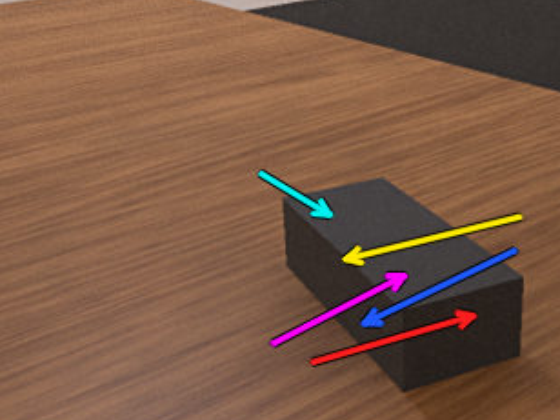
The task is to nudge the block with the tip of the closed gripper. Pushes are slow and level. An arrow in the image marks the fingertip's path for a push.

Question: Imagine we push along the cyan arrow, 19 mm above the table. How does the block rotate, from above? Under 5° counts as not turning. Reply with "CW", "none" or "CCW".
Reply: none
